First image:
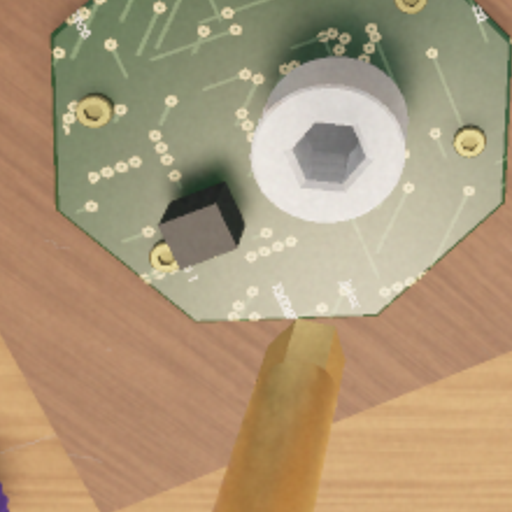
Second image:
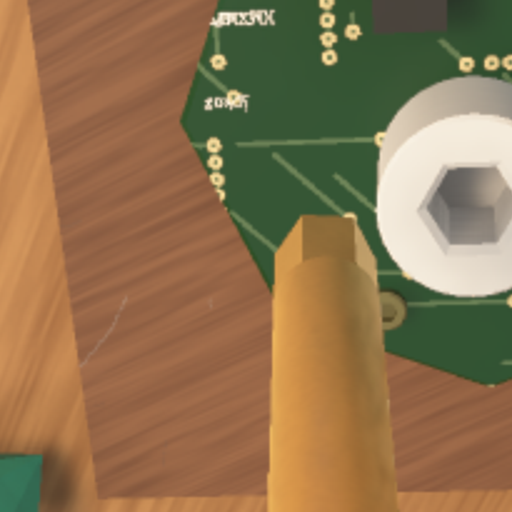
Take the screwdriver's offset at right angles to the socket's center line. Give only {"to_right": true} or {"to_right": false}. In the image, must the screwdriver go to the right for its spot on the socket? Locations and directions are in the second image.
{"to_right": true}
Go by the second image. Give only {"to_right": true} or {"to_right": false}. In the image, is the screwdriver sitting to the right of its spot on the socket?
{"to_right": false}
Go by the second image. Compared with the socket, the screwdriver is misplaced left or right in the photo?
Left
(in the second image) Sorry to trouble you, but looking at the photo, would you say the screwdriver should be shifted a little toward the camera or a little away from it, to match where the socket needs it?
away
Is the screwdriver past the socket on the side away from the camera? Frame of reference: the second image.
No
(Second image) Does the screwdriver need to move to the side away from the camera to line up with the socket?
Yes
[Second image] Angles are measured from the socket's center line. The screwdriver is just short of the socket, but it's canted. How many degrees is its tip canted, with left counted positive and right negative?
+3°
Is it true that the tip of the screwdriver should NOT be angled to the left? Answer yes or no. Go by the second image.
yes
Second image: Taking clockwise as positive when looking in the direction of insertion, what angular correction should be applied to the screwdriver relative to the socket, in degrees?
-6°
